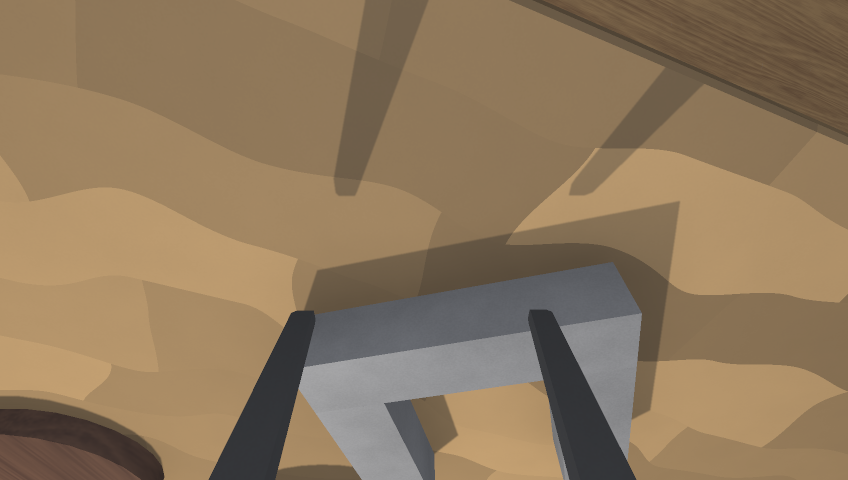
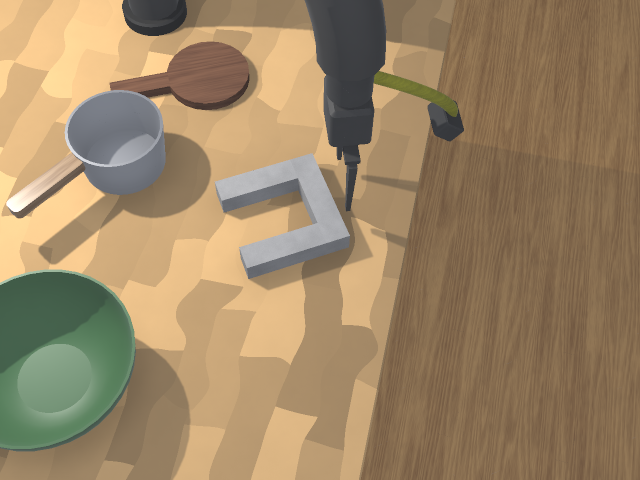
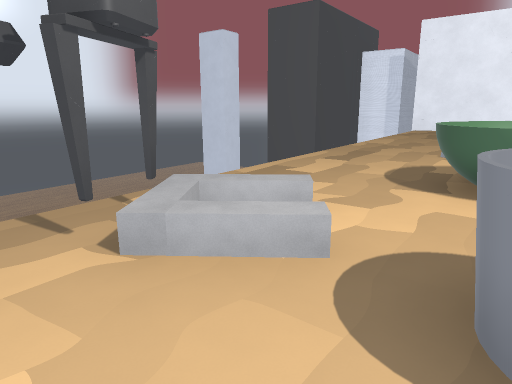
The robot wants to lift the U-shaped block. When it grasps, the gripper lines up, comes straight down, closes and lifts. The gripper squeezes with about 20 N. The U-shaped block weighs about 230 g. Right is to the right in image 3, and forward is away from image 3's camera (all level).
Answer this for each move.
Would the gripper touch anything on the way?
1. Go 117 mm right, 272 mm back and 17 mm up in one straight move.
No
